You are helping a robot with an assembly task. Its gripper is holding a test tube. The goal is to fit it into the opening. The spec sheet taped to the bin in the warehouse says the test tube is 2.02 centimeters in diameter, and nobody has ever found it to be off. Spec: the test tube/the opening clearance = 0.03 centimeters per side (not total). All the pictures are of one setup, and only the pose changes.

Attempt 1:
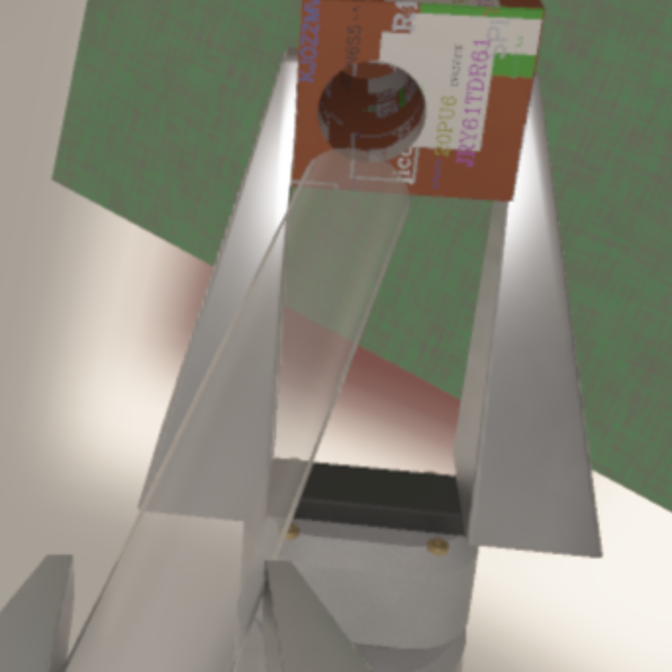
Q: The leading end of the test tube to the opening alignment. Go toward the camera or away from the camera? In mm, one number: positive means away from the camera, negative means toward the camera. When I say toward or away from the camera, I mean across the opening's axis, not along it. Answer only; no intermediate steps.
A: -8.8

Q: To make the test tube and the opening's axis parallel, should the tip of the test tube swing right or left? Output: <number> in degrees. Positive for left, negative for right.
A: 15
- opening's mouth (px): [371, 112]
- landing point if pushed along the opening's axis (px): [357, 155]

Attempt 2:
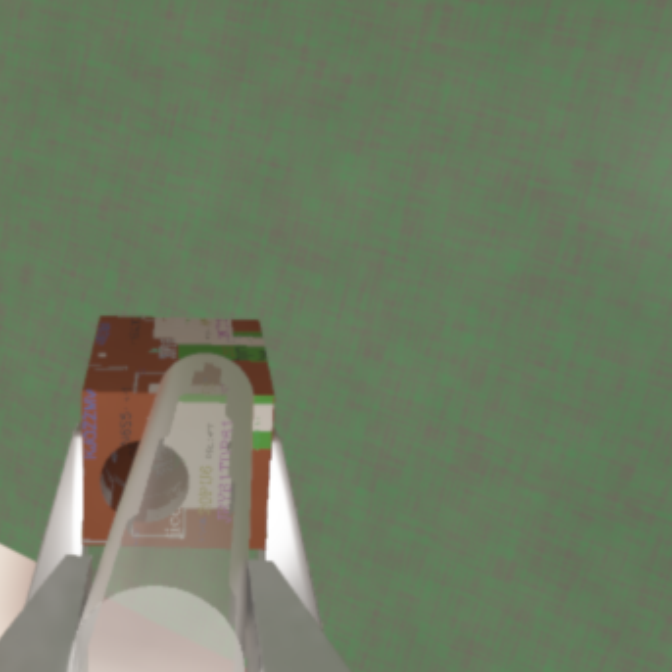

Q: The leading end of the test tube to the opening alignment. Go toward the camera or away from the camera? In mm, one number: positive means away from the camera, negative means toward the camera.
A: 29.3

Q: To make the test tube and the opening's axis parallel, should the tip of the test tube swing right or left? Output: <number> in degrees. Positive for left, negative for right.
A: 4
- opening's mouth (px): [144, 481]
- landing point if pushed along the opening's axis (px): [203, 364]

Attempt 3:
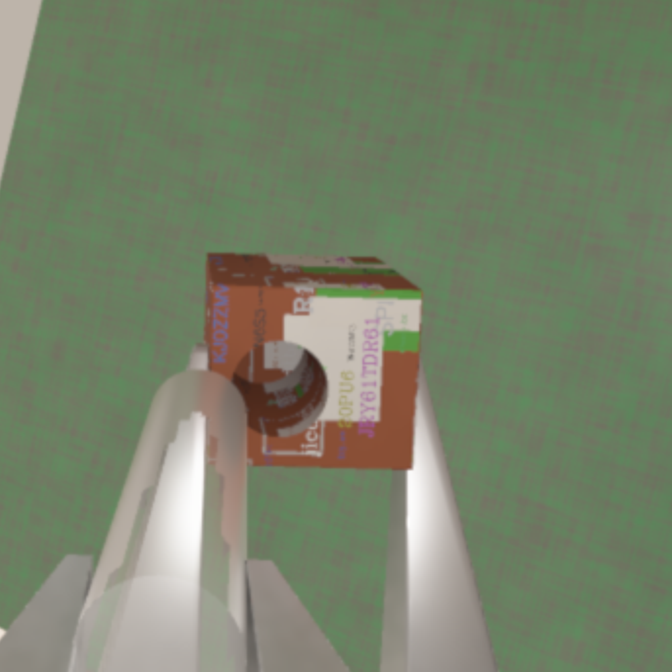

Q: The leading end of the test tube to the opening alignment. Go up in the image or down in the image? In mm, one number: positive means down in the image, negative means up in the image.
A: -4.8

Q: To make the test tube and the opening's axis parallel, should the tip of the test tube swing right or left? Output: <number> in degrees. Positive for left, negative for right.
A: 3
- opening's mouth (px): [279, 389]
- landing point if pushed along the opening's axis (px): [198, 411]

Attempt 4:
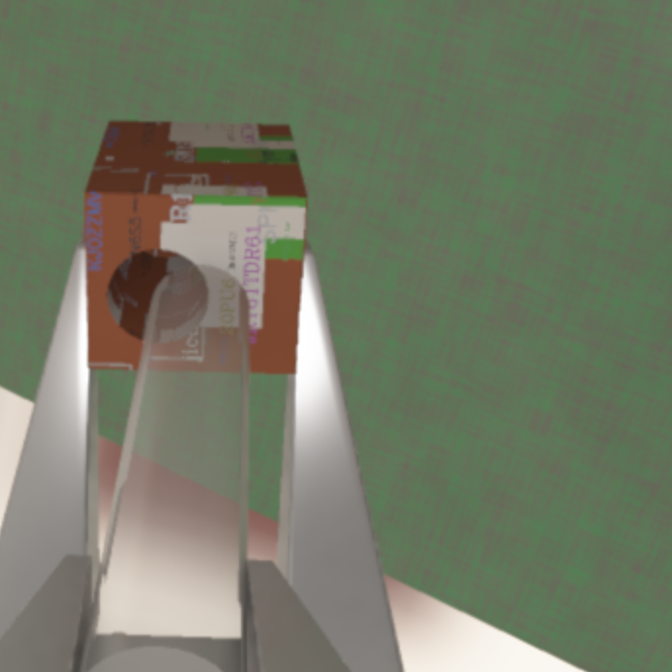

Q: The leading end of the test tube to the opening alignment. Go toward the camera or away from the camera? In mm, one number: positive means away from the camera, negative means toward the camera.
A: -1.6

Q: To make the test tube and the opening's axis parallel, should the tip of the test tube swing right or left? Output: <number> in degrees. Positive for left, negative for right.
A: 2
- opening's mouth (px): [157, 296]
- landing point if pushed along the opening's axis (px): [200, 306]
